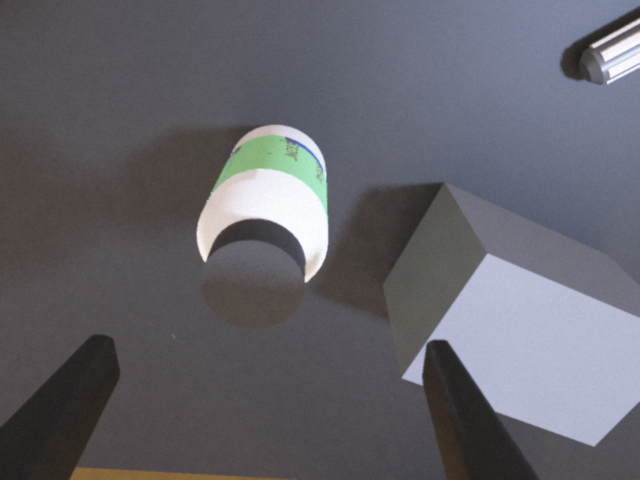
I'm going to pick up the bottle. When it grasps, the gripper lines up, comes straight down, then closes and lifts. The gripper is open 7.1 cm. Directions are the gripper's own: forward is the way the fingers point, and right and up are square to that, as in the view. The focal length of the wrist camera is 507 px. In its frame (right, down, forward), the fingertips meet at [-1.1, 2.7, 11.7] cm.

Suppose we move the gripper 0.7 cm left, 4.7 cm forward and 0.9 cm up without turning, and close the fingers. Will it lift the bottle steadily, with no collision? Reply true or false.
true
